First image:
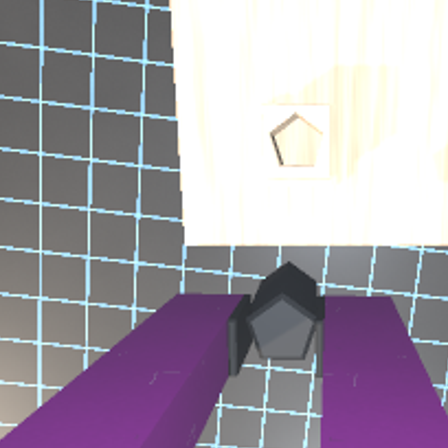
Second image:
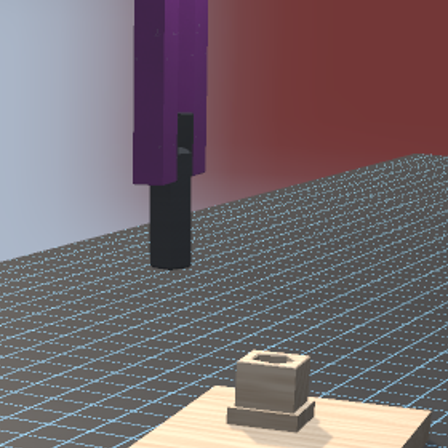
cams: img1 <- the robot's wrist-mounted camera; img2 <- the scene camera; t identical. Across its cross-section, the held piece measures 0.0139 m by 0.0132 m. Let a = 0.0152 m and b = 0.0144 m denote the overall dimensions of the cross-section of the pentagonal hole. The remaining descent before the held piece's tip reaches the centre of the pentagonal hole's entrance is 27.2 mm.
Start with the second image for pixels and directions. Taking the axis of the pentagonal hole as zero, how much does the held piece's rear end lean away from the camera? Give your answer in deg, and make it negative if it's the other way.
-1
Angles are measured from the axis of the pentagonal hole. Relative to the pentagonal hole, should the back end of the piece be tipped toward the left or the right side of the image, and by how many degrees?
Toward the right side, 2 degrees
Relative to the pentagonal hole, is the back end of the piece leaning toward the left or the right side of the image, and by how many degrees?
Toward the left side, 2 degrees
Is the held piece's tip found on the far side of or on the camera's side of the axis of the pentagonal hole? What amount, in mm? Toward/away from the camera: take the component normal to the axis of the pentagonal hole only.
11.8 mm to the far side
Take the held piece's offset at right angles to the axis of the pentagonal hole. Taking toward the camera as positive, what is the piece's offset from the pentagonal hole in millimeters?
-11.8 mm
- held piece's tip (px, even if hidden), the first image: (289, 289)
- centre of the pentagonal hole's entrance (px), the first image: (296, 141)
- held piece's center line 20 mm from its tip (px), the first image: (286, 307)
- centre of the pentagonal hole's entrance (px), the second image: (274, 358)
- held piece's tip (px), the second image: (171, 266)
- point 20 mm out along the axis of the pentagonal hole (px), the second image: (277, 299)
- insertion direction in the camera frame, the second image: [-0.05, 0.97, 0.22]
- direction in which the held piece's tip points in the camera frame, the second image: [0.00, 0.97, 0.24]
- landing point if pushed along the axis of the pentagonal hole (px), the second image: (167, 345)
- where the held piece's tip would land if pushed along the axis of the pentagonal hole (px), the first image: (295, 273)
